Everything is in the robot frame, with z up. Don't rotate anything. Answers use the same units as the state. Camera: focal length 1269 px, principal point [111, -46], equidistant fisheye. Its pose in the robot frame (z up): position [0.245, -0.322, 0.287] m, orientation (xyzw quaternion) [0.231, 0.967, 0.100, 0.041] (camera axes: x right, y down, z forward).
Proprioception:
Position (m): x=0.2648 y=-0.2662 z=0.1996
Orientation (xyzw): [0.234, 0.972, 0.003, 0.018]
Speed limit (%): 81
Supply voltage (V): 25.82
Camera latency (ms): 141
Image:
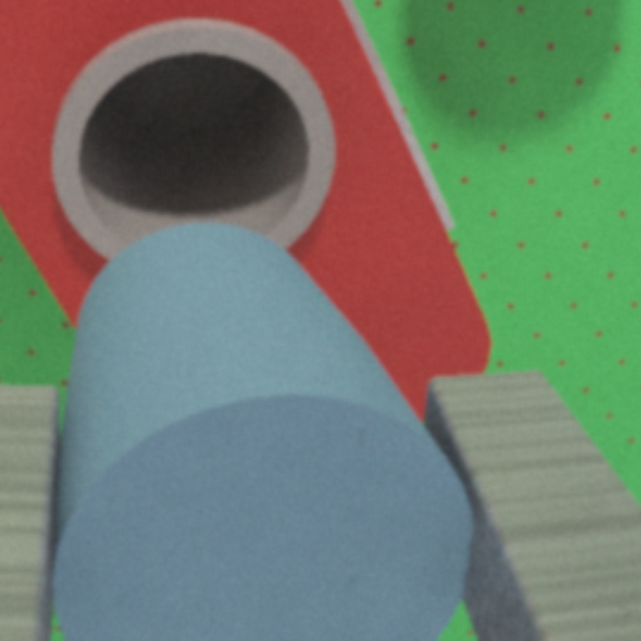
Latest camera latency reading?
141 ms
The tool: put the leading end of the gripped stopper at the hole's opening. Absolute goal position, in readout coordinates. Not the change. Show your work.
Now at x=0.2648 y=-0.2662 z=0.1996
Move by x=-0.0026 y=-0.0043 z=-0.0358
x: 0.2648 - 0.0026 = 0.2622
y: -0.2662 - 0.0043 = -0.2705
z: 0.1996 - 0.0358 = 0.1638
Answer: x=0.2622 y=-0.2705 z=0.1638
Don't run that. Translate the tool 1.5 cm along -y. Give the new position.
x=0.2648 y=-0.2812 z=0.1996
